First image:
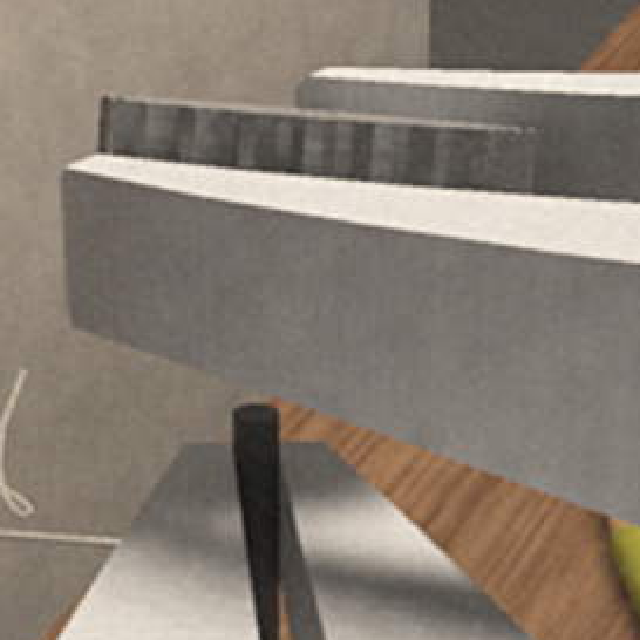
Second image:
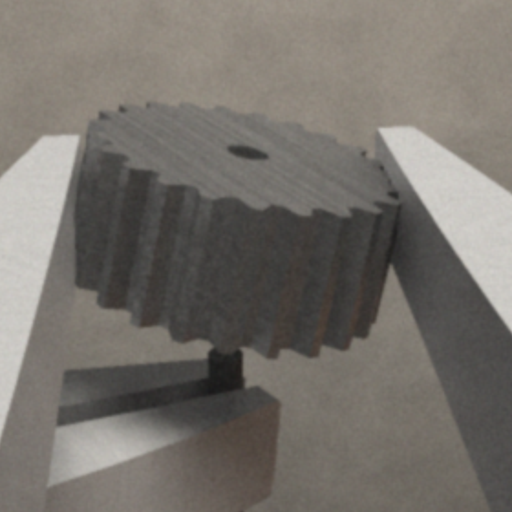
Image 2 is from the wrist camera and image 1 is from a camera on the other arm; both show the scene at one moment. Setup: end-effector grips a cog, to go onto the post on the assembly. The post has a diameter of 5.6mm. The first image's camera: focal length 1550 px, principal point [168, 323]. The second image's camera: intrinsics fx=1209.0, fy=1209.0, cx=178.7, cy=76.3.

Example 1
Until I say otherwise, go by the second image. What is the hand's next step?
Tilt the cog's rear end 12° to the left, pivoting on its leading end. Move the cog 1 mm to the right and 6 mm further from the camera. Then push it straight on.

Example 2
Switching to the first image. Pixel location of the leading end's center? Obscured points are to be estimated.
[299, 298]

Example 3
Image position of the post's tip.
[255, 412]

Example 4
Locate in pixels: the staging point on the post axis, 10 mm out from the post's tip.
[255, 332]

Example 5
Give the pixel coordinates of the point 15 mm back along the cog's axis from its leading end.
[312, 163]

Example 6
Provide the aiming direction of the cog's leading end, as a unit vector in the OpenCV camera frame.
[-0.08, 0.98, 0.16]

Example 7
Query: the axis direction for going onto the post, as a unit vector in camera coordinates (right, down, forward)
[0.02, 0.94, 0.34]

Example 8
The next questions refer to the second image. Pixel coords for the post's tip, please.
[225, 353]

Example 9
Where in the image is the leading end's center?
[220, 280]

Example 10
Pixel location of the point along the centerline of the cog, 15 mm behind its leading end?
[240, 187]

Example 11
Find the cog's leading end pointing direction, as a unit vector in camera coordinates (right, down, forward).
[-0.19, 0.95, 0.24]

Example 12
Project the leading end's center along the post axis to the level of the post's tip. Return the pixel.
[221, 373]

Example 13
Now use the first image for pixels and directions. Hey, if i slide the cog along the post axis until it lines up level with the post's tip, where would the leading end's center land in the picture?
[299, 425]
